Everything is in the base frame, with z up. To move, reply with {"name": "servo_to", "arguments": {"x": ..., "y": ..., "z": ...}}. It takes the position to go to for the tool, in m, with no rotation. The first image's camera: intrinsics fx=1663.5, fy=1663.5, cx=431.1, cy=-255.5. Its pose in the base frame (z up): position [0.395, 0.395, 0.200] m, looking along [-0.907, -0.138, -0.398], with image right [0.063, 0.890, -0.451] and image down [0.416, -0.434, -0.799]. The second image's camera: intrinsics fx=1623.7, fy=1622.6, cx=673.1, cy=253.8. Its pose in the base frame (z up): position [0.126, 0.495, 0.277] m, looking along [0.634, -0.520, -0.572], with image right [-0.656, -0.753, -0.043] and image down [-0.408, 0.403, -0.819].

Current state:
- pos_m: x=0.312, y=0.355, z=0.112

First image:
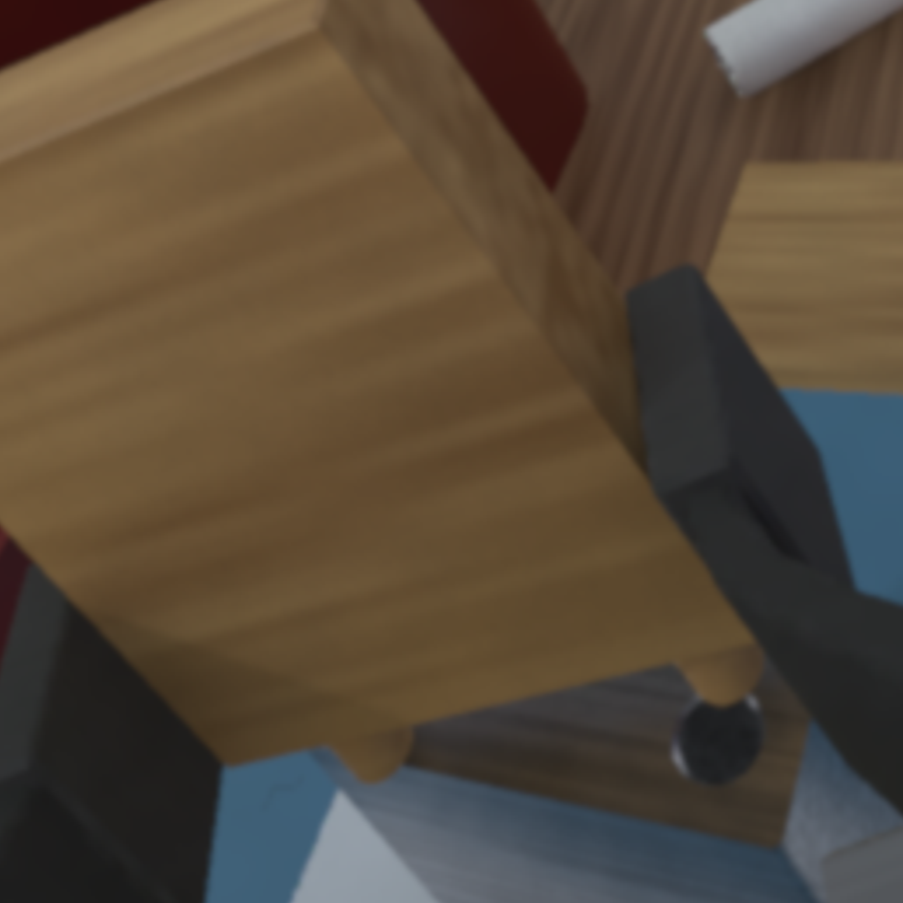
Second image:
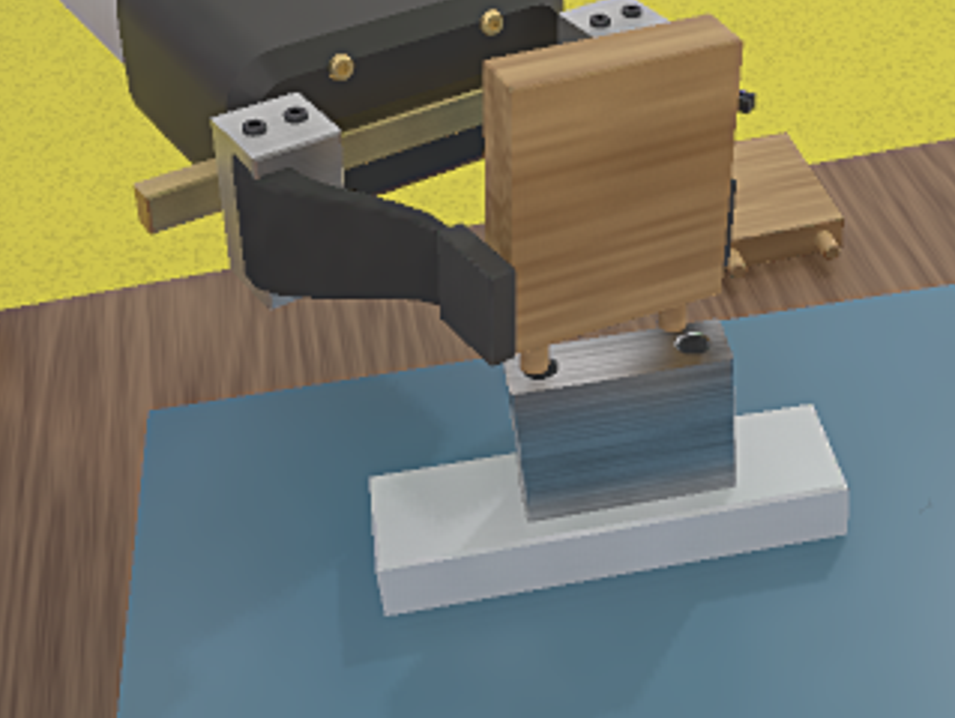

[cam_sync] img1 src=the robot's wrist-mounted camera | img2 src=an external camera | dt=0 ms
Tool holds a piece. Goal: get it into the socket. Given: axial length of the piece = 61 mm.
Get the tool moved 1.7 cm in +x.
{"name": "servo_to", "arguments": {"x": 0.329, "y": 0.355, "z": 0.112}}
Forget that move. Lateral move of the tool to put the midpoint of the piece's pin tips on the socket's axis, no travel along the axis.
{"name": "servo_to", "arguments": {"x": 0.310, "y": 0.354, "z": 0.112}}
